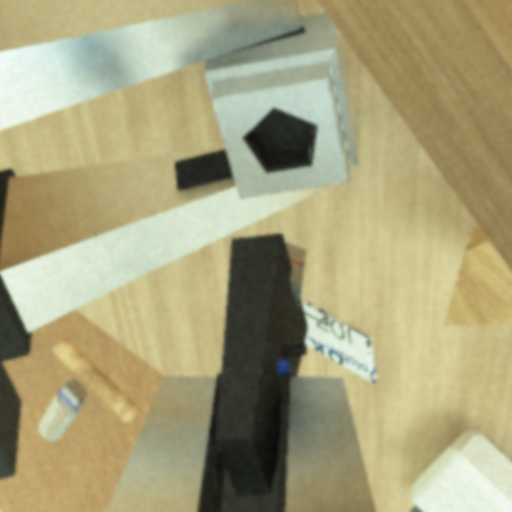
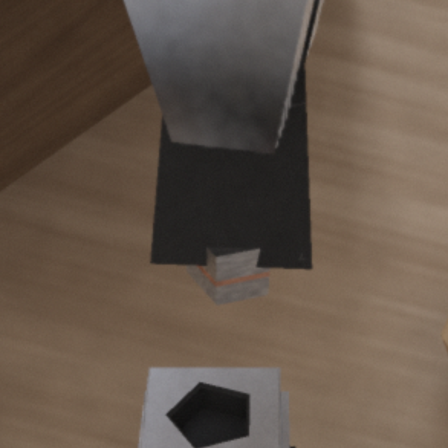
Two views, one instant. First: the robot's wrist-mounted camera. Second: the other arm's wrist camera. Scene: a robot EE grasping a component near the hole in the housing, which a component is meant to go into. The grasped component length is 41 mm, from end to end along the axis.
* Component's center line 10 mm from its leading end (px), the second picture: (232, 215)
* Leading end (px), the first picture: (274, 261)
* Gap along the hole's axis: 28.8 mm
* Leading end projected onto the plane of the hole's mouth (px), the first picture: (279, 162)
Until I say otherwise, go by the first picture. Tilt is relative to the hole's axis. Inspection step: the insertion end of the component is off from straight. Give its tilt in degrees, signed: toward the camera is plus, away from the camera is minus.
4°
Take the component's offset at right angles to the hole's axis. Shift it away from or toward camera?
Toward
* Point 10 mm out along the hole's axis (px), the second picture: (208, 369)
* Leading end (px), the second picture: (231, 275)
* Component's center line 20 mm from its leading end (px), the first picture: (261, 352)
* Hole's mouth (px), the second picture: (212, 414)
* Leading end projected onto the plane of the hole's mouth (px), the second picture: (237, 421)
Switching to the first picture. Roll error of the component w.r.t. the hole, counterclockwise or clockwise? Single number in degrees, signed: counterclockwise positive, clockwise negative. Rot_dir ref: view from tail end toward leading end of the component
0
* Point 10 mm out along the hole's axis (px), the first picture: (281, 173)
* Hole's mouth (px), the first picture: (282, 142)
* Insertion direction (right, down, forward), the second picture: [0.00, 0.67, 0.74]
